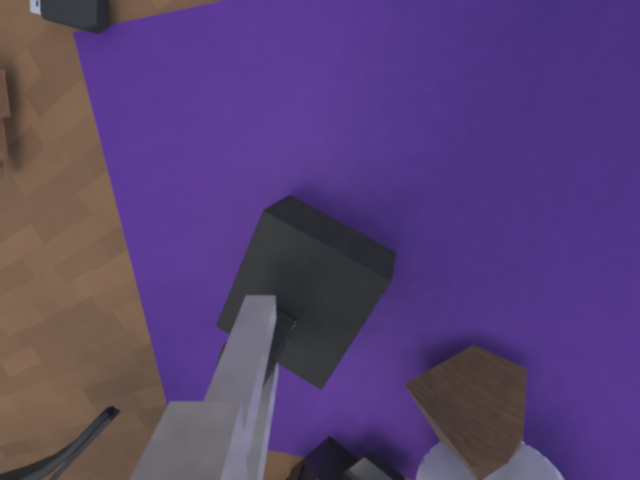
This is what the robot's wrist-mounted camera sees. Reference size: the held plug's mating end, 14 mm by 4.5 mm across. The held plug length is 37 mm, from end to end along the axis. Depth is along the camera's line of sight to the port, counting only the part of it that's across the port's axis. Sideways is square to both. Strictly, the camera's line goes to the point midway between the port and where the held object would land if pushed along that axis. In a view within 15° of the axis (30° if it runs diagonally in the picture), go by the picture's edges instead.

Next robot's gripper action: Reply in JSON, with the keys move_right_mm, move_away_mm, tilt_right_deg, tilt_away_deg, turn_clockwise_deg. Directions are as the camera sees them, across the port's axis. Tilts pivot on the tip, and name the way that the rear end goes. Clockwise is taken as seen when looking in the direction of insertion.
{"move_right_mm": -0.1, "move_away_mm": 1.2, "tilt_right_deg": 0, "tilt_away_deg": 0, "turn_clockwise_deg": 0}

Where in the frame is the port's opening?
[280, 314]

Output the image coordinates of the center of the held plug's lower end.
[279, 315]

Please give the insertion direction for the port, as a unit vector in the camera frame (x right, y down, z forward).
[0.28, -0.30, 0.91]

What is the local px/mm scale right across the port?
2.5

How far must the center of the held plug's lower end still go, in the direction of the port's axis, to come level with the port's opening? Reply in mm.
2.1 mm

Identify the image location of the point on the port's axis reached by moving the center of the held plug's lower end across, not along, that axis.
[278, 317]

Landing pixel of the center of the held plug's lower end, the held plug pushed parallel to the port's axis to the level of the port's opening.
[281, 312]
